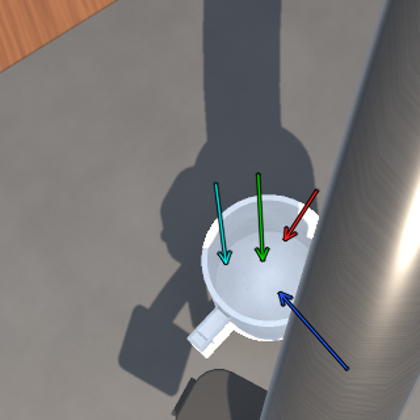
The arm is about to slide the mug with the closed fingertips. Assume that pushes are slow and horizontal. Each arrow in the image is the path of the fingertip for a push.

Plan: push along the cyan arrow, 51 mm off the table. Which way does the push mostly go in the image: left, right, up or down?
down

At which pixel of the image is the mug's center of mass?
(262, 281)

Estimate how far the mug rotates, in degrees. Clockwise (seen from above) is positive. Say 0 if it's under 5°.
-31
